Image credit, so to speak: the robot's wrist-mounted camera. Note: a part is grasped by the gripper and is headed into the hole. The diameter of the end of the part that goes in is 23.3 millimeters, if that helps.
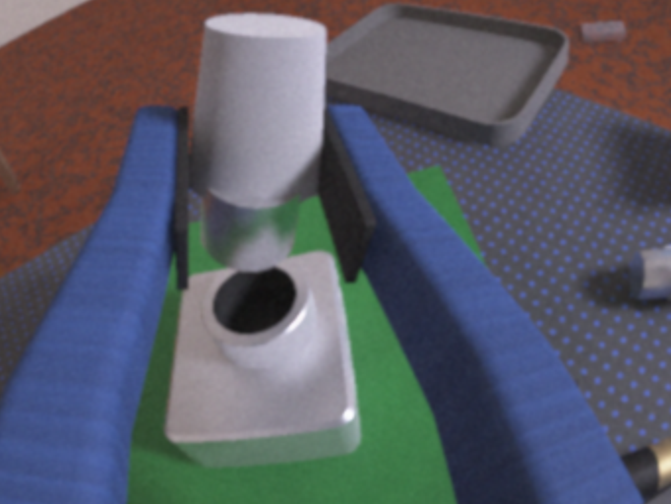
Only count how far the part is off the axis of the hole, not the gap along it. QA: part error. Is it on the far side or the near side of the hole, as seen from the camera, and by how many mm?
Far side, 3 mm
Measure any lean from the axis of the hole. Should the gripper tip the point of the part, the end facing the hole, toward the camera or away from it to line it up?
Toward the camera
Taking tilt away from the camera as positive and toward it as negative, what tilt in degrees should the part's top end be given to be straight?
+5°
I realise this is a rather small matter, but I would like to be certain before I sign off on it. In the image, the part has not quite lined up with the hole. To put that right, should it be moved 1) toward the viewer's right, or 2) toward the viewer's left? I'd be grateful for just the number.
2
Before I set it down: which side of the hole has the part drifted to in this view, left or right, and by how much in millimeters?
Right, 4 millimeters
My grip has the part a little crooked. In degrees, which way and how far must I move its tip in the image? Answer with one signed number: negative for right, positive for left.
-19°
